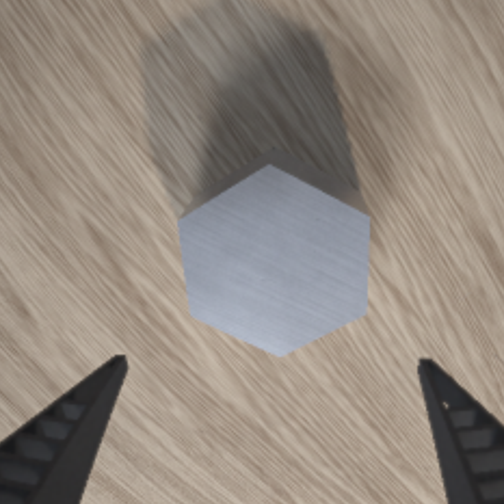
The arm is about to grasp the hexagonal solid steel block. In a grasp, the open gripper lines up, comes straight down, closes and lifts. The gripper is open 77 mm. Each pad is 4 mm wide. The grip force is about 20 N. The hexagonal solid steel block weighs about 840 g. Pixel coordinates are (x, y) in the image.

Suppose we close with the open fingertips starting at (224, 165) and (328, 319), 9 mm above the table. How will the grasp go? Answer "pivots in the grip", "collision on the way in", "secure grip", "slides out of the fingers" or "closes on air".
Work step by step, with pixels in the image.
Way in: clear.
The fingers overlap it by 19 mm from their tips.
Width at the pads: 66 mm
Once gripped, the pads press on it head-on.
Weight: about 840 g
Center of mass: (277, 253), 1 mm horizontally from the middle of where it's gripped
The pads can hold that.
Answer: secure grip
